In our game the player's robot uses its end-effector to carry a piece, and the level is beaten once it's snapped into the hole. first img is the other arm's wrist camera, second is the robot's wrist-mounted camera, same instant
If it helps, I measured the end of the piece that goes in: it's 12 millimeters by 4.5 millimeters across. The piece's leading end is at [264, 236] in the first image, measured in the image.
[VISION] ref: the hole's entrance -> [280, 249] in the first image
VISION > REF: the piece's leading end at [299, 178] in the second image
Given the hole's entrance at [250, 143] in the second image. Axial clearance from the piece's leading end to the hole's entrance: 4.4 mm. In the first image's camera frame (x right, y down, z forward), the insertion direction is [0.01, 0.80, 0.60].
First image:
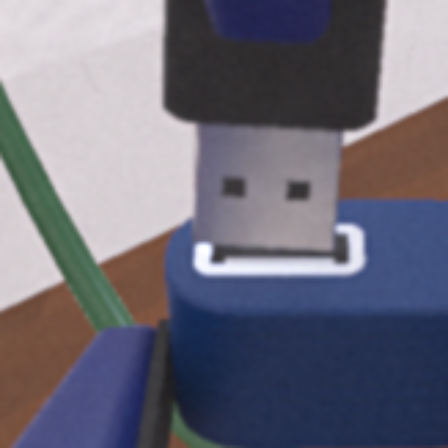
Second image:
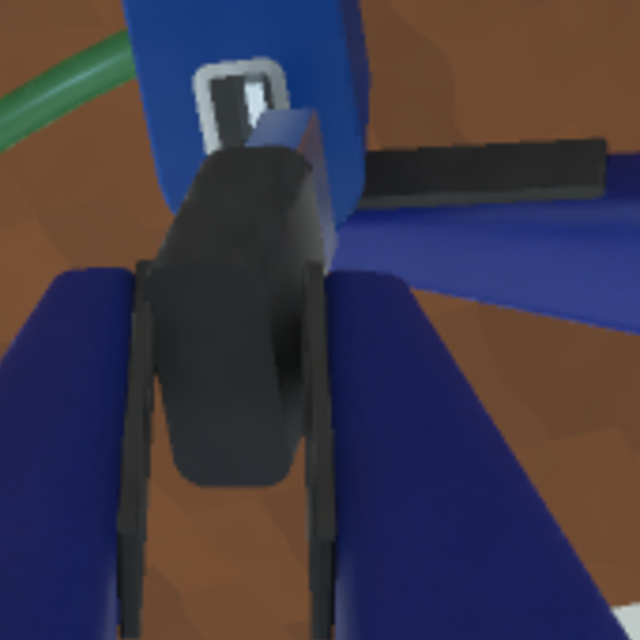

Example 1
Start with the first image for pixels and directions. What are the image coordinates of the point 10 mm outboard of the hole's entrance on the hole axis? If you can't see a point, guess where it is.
[276, 154]

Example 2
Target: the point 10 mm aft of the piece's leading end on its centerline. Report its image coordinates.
[269, 129]

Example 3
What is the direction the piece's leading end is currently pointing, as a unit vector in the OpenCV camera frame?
[-0.06, 0.86, 0.50]

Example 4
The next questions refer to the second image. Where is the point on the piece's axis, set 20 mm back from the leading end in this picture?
[248, 303]

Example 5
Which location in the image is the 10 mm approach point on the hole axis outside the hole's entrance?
[240, 207]

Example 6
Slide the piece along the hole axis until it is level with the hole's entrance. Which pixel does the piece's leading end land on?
[302, 151]

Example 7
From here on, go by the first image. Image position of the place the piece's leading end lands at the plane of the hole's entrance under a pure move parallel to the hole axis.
[265, 277]

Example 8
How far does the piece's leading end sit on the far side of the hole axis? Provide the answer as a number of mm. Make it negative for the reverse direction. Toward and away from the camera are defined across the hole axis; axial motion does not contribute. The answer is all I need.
-4

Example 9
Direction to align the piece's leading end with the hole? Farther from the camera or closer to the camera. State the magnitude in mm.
4 mm farther

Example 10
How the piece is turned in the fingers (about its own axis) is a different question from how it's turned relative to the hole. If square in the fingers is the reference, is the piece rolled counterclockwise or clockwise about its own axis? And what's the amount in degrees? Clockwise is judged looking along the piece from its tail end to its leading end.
9.4° counterclockwise

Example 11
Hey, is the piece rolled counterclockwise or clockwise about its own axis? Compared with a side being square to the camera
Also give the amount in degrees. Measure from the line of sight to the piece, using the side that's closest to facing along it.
0.5° clockwise

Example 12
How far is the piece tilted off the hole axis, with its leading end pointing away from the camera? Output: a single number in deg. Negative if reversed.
-6.5

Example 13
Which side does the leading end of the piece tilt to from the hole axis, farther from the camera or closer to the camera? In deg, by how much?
6.5° closer

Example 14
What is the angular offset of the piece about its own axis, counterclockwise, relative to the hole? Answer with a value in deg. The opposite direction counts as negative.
0.0

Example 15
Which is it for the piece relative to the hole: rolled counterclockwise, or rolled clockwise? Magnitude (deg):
0.0°

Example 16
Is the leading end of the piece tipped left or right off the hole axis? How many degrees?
4.3° left
